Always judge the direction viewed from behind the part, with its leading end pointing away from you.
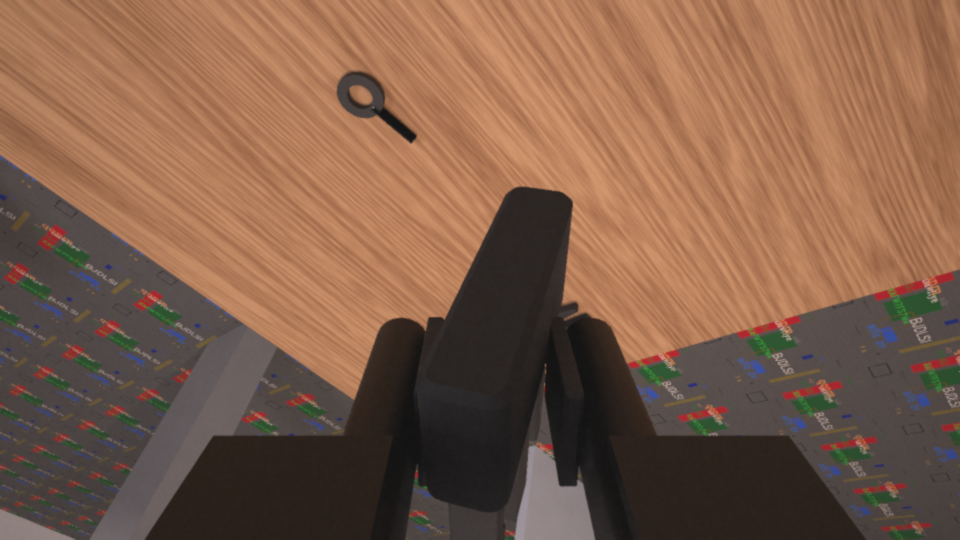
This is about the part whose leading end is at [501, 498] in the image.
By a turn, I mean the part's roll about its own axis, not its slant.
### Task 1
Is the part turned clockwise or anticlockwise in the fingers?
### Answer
clockwise
